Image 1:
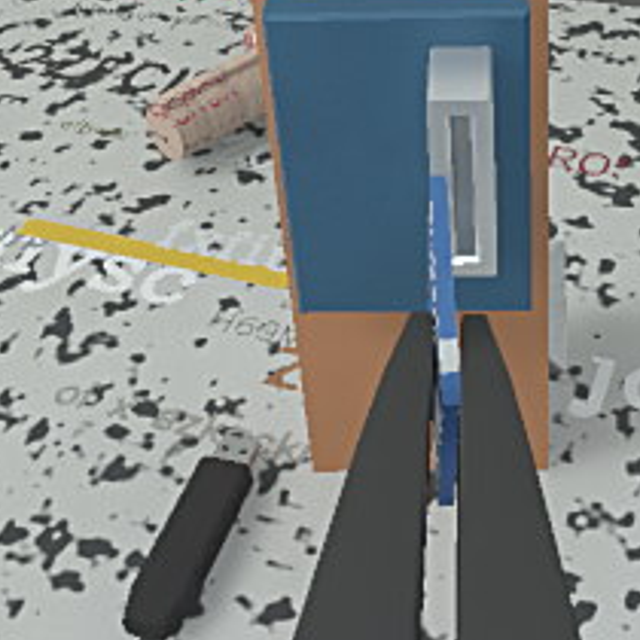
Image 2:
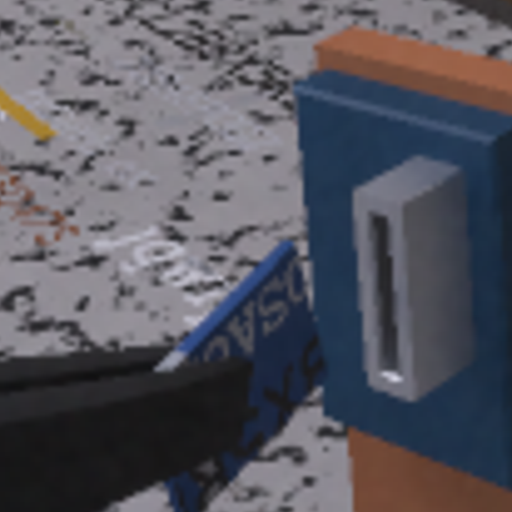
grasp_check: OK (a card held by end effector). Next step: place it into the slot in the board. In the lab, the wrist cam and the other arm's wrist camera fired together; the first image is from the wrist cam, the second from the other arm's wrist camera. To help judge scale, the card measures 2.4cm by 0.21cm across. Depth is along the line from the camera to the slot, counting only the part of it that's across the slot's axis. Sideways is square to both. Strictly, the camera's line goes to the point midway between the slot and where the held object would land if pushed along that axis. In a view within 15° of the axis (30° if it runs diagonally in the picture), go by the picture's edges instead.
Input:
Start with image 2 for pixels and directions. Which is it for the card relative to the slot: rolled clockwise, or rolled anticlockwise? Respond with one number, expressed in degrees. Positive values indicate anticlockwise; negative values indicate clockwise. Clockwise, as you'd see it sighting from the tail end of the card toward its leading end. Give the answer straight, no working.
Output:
-4
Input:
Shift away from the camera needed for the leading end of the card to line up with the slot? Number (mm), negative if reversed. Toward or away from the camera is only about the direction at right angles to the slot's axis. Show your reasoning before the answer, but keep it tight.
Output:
Image 2: leading end at (307, 308), slot at (384, 297)
Image 1: leading end at (436, 232), slot at (463, 191)
Let g be the gap along the axis, d the offset away from image 2's camera, and s the offset downward in image 2
s ≈ -4.1 mm
In image 2 it looks 9.8 mm out along the axis: 0.75 g + 0.66 d + 0.01 s = 9.8
In image 1 it looks -3.4 mm across the axis (right is positive): -0.77 d + 0.64 s = -3.4
Solving: g = 12.2 mm, d = 1.0 mm
Final answer: -1.0
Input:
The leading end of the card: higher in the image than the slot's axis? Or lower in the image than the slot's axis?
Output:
Higher
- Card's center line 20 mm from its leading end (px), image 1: (443, 366)
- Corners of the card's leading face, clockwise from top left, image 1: (430, 174), (446, 174), (442, 285), (427, 285)
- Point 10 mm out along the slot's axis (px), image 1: (462, 237)
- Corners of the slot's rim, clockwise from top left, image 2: (370, 214), (385, 219), (397, 378), (382, 372)
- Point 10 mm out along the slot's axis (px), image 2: (336, 325)
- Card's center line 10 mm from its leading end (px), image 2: (263, 353)
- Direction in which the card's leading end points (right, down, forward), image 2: [0.59, -0.56, 0.58]
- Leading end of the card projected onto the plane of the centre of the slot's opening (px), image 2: (365, 274)
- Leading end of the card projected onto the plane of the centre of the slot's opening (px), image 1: (438, 176)
